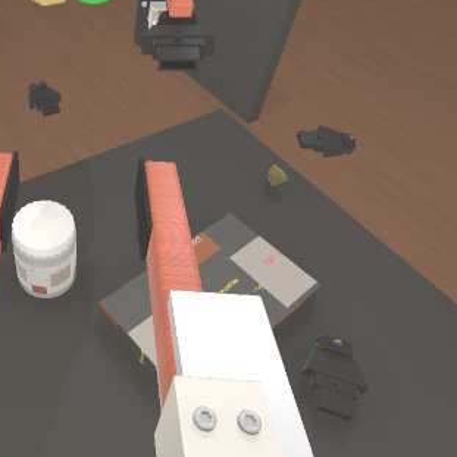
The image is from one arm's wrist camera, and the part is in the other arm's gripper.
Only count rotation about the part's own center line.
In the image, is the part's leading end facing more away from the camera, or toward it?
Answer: Toward

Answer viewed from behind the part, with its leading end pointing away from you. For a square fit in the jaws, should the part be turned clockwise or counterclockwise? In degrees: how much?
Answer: Counterclockwise, 4°

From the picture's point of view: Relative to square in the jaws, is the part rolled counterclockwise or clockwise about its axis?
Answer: Counterclockwise
